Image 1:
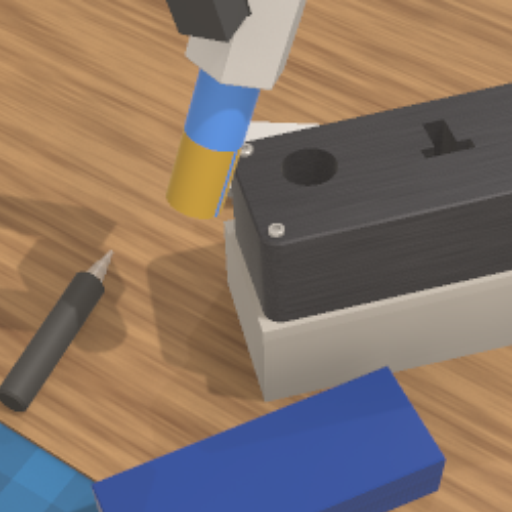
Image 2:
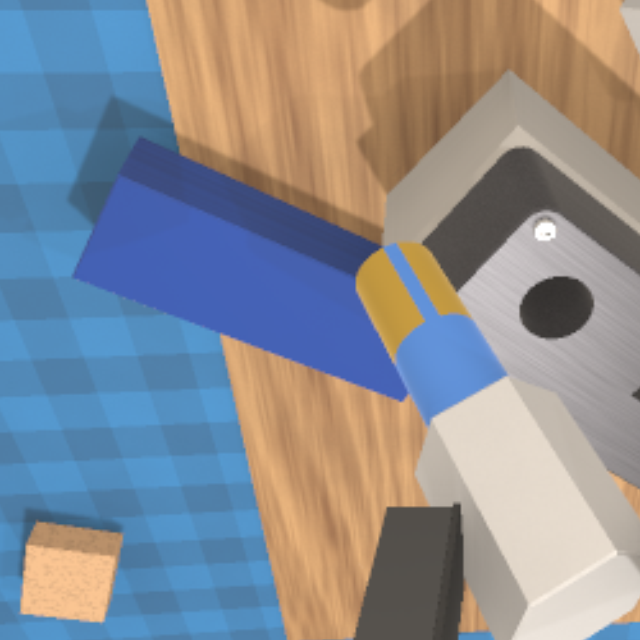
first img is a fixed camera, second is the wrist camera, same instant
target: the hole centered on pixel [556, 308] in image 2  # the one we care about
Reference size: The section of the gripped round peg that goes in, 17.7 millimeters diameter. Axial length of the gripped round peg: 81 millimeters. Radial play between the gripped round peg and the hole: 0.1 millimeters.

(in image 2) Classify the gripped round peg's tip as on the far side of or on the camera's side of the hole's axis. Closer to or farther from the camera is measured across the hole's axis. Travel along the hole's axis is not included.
Camera's side

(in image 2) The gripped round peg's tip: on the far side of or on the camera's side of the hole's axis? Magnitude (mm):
Camera's side, 23 mm

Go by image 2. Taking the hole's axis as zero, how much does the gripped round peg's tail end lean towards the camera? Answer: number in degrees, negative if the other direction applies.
-15

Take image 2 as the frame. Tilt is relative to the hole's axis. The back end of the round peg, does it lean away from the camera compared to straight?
Yes

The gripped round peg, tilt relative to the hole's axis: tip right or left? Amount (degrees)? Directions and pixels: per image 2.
Left, 16°

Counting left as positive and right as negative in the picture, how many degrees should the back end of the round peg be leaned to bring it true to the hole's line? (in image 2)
16°
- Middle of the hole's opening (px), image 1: [309, 166]
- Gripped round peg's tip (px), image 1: [194, 201]
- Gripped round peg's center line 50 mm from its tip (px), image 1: [240, 45]
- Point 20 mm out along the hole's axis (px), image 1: [308, 113]
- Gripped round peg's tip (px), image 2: [395, 274]
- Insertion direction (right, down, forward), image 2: [-0.18, -0.51, 0.84]
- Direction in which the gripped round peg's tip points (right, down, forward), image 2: [-0.46, -0.62, 0.63]
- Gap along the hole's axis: 7 mm
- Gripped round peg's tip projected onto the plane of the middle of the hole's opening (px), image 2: [394, 258]
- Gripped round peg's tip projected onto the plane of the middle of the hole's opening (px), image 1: [196, 218]
